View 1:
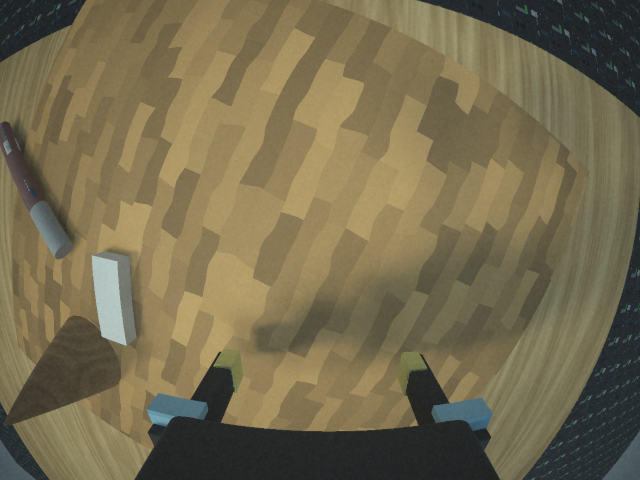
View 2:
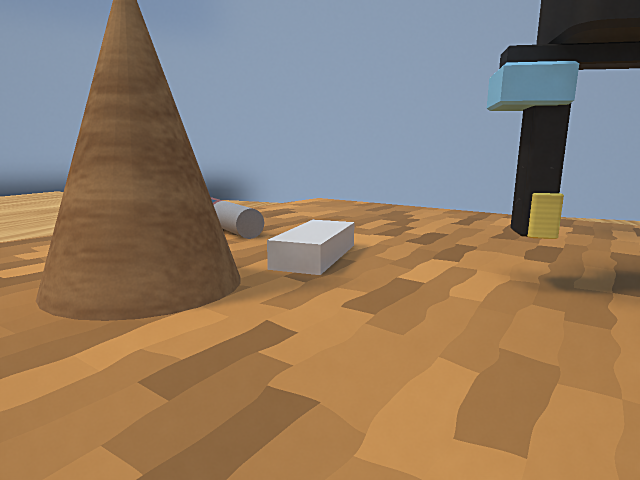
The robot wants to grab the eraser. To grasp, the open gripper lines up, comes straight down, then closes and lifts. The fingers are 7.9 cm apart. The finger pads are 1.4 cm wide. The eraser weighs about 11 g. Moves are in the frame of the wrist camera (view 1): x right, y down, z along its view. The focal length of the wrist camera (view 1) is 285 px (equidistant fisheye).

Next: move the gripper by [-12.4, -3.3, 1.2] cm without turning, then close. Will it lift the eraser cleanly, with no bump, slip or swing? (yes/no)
yes

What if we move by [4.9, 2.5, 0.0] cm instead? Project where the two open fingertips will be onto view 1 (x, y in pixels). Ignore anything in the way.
[338, 407] and [475, 393]

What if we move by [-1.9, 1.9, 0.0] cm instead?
[211, 390] and [360, 399]

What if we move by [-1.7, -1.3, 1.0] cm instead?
[214, 331] and [363, 337]

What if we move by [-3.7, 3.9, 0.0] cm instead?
[188, 415] and [325, 430]
